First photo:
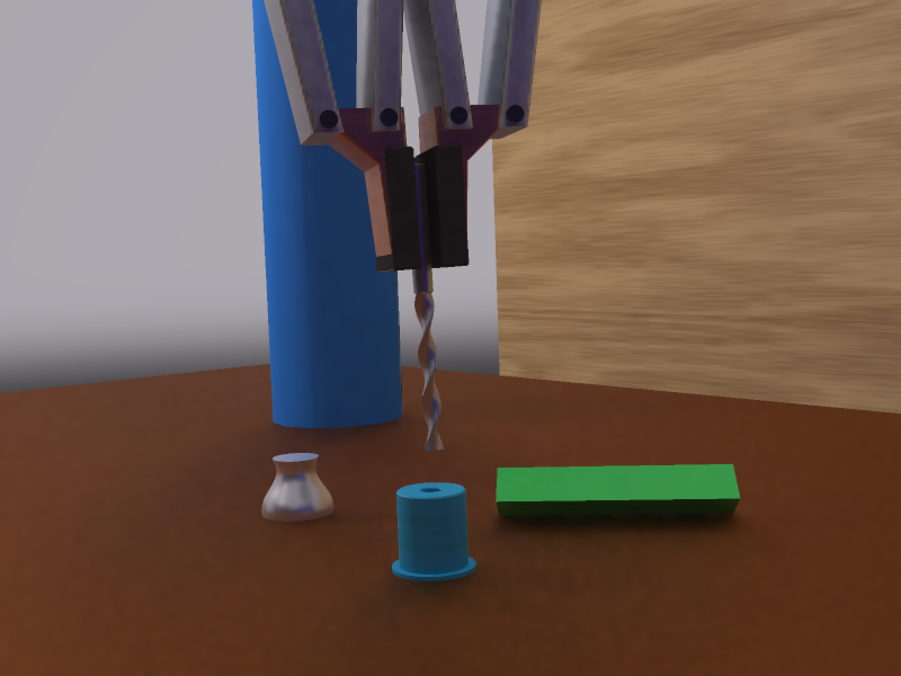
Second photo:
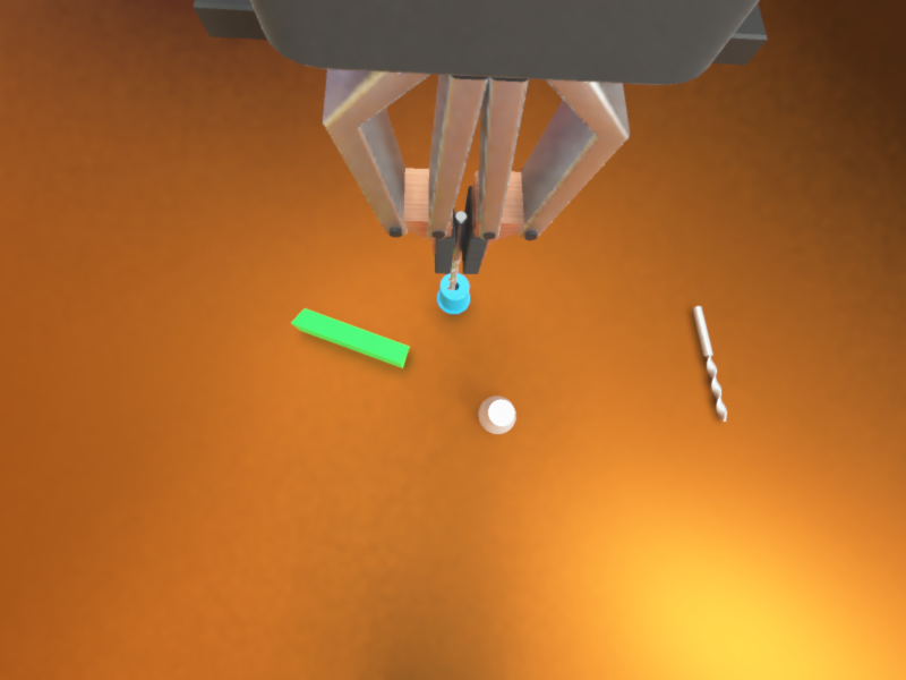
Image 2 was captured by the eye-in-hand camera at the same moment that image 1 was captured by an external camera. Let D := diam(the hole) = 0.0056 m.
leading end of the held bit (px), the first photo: [434, 449]
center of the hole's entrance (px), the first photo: [431, 489]
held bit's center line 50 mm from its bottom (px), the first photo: [421, 261]
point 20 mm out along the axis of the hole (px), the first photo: [428, 413]
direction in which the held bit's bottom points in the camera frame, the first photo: [0.07, 1.00, 0.06]
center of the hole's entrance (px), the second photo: [454, 285]
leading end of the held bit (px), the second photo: [451, 288]
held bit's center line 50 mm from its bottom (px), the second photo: [456, 247]
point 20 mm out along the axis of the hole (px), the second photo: [456, 271]
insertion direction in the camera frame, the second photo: [-0.03, 0.27, 0.96]
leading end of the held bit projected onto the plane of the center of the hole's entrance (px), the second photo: [450, 294]
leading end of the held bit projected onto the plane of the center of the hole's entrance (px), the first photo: [435, 484]
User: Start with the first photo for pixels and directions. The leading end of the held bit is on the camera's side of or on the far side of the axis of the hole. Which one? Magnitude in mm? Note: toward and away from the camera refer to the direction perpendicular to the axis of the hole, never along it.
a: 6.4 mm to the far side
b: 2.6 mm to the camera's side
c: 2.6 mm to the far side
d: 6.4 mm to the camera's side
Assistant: a
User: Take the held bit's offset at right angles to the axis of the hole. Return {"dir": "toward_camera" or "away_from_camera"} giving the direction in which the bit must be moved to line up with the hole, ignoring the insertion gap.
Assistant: {"dir": "toward_camera"}
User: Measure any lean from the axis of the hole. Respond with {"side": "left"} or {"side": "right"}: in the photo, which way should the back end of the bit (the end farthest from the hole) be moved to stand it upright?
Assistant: {"side": "right"}
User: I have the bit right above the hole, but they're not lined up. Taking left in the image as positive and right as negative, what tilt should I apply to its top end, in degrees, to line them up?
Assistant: -1.7°
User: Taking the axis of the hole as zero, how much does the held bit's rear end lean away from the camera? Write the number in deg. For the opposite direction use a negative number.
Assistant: 1.2
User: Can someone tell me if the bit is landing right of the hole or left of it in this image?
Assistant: It's landing right of it.
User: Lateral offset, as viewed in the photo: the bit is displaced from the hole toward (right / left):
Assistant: Right
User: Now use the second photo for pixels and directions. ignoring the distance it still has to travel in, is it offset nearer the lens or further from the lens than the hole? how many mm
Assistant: nearer the lens, 6.1 mm
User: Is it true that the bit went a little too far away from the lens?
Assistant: No
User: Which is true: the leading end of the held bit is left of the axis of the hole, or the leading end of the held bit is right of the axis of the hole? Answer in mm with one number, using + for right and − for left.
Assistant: -2.1
